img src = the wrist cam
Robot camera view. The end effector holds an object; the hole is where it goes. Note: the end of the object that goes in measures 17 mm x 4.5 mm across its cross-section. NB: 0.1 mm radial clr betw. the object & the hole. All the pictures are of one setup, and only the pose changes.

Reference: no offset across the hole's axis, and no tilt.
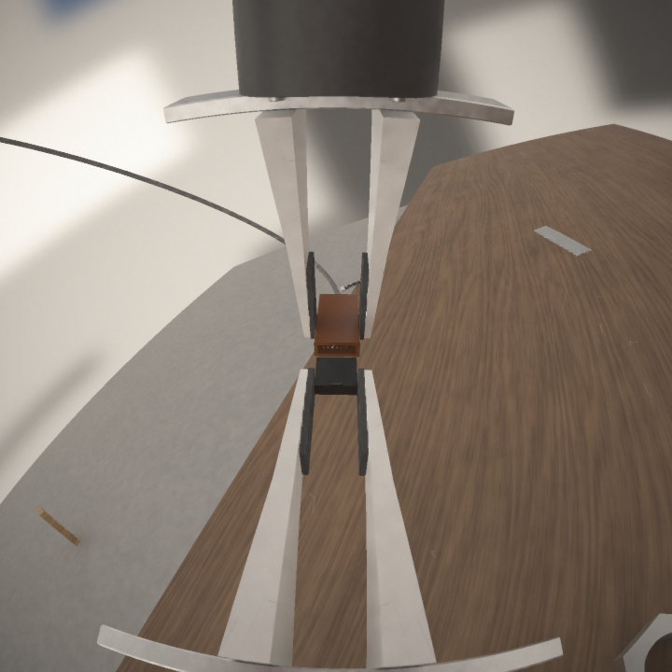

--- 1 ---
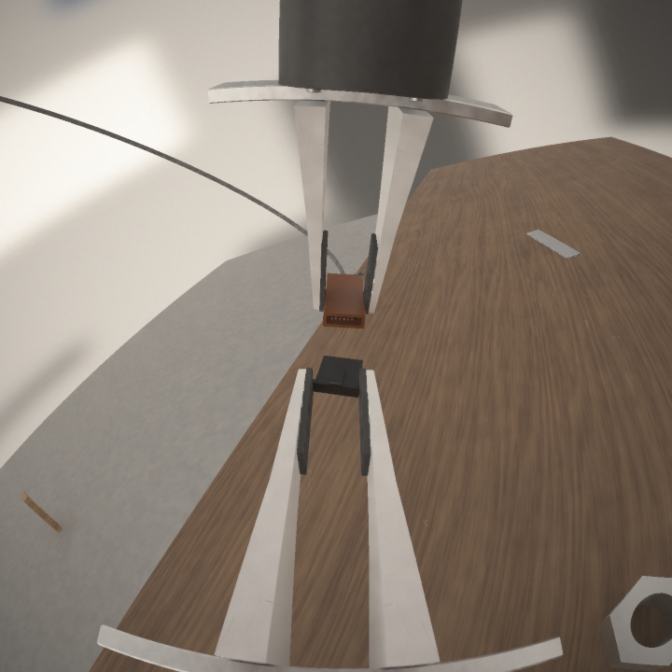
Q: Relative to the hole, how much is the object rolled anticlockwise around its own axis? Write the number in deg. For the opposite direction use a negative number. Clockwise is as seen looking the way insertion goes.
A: 3
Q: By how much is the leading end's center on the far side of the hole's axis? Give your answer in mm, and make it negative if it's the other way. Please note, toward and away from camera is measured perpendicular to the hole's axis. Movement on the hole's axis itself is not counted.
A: 2
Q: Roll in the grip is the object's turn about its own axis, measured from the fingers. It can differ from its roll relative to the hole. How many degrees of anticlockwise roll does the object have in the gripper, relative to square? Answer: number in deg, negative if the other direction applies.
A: 0
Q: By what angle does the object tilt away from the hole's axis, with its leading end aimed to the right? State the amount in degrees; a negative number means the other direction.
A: 10

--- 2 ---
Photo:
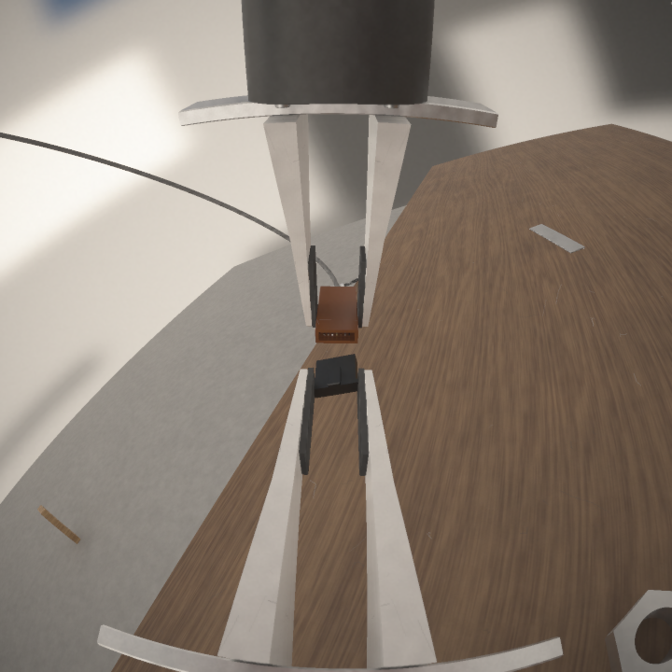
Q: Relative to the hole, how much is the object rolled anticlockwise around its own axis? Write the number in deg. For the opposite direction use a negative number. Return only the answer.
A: 14
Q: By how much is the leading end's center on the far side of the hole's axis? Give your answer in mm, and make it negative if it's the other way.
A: -2
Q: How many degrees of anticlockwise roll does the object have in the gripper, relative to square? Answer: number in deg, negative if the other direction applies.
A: 14
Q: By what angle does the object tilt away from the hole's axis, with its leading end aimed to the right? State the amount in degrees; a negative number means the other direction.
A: 0

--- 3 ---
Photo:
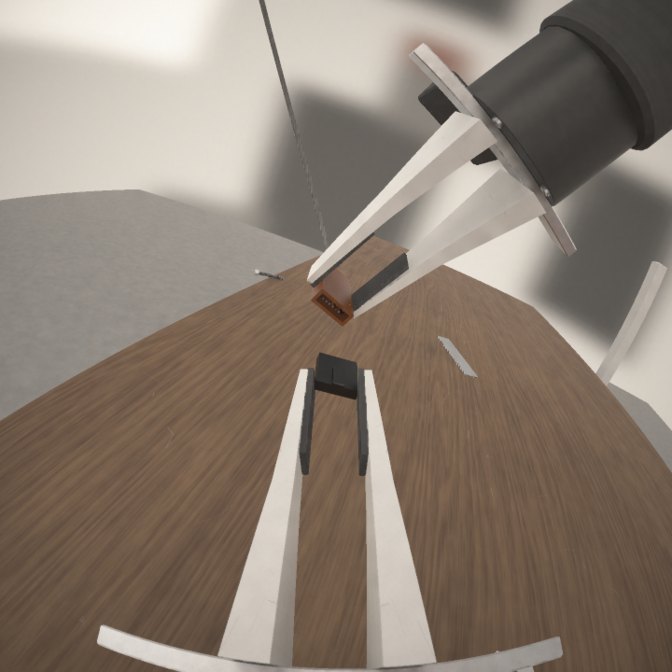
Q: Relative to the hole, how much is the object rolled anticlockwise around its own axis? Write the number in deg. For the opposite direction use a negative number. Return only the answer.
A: 25
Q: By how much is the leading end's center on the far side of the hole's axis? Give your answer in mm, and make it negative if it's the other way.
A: 14
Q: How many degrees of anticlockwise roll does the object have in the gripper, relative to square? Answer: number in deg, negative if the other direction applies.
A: -19
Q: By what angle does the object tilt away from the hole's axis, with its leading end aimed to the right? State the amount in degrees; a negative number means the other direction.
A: 2

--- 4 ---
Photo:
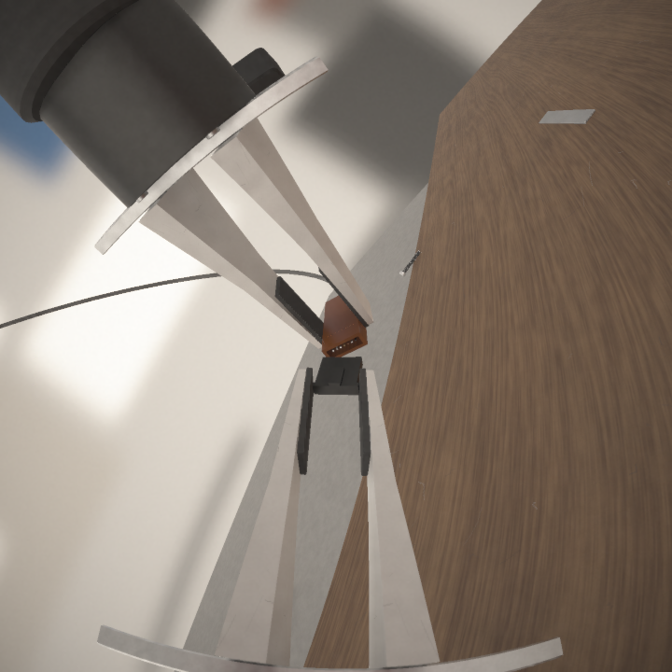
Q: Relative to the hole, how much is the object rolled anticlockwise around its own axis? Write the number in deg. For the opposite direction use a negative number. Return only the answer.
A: -23
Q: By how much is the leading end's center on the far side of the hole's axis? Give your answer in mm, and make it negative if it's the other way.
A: -2
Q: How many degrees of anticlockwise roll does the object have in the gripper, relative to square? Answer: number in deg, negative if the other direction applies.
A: 10
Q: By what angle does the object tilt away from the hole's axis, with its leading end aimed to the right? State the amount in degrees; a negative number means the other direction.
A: 9

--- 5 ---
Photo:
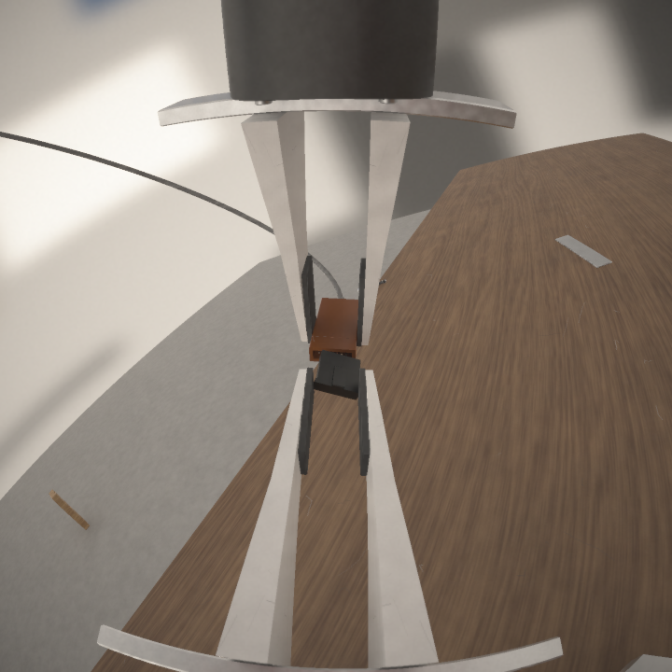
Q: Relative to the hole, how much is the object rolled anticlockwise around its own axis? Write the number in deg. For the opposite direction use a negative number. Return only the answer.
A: -17
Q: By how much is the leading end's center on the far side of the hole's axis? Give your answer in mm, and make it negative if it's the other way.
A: -3
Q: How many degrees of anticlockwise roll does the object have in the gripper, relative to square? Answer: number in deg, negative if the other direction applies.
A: -16

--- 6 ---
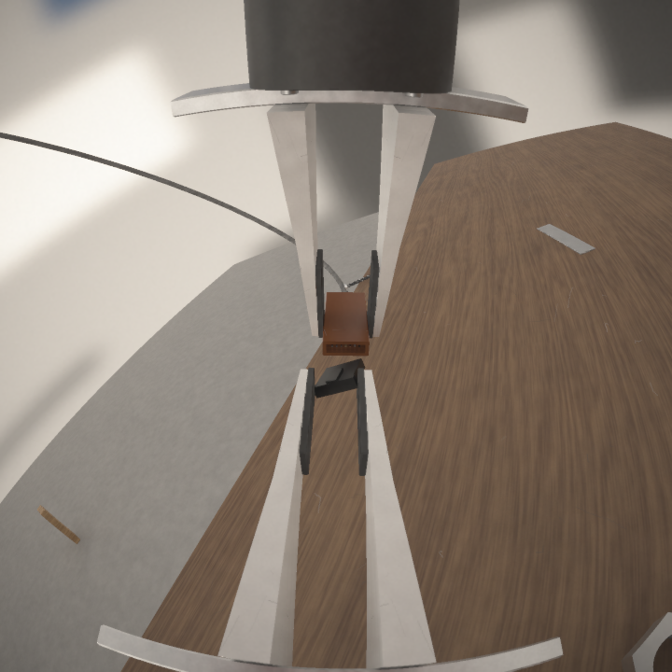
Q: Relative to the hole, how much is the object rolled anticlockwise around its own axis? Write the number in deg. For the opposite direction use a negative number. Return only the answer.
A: 27
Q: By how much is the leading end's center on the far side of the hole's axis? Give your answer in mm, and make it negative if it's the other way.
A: 5
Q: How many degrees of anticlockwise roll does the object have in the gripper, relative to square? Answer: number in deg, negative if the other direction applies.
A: 25
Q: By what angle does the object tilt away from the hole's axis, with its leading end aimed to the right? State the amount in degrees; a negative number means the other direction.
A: 14
